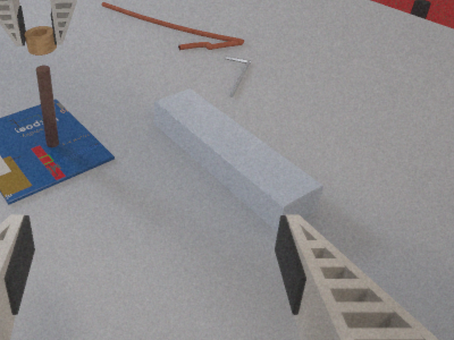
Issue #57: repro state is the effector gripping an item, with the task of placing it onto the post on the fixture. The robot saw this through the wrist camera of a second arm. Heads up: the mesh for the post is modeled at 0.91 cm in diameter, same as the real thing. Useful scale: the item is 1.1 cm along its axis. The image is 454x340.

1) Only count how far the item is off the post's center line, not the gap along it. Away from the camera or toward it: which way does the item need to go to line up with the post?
away

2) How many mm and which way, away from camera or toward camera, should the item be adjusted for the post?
5 mm away from the camera.

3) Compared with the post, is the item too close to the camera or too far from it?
Too close

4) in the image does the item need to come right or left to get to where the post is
left

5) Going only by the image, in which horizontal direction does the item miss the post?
Rightward

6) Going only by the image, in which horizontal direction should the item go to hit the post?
Leftward

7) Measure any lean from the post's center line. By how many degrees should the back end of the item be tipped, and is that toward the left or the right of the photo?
5°, toward the right.
